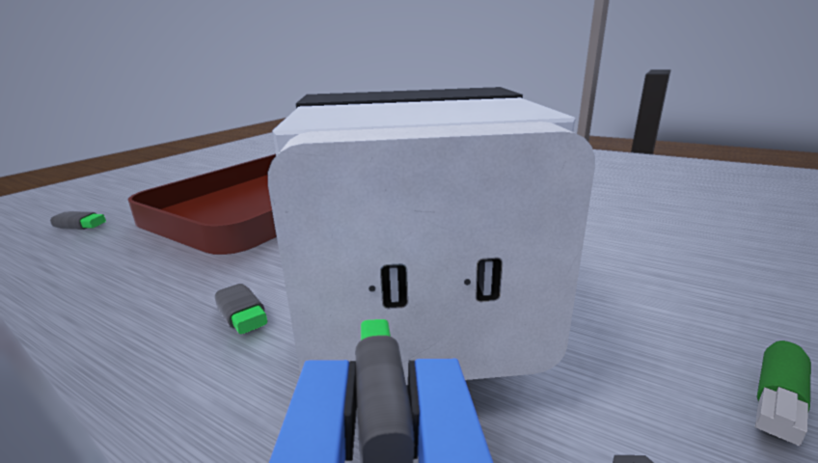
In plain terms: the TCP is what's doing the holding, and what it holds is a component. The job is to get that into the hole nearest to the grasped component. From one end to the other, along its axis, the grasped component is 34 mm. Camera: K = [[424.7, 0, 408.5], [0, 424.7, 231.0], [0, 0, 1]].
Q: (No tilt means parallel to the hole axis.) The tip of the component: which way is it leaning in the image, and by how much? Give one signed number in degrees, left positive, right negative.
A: 3°
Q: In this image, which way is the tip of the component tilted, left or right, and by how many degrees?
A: Left, 3 degrees
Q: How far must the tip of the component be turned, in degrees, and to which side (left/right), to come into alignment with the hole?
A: 3 degrees, right
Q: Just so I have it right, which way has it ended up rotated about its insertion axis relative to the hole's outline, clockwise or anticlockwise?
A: Clockwise
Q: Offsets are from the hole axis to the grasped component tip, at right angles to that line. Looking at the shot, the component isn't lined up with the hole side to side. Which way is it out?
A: Left
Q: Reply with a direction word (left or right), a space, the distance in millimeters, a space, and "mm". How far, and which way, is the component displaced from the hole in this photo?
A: left 6.2 mm
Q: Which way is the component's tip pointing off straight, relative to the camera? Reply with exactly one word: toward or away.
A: toward
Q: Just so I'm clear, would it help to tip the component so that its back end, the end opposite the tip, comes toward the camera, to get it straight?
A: Yes
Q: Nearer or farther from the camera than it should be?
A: farther
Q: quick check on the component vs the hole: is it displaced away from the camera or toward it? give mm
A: away from the camera, 4.9 mm
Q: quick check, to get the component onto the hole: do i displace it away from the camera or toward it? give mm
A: toward the camera, 4.9 mm
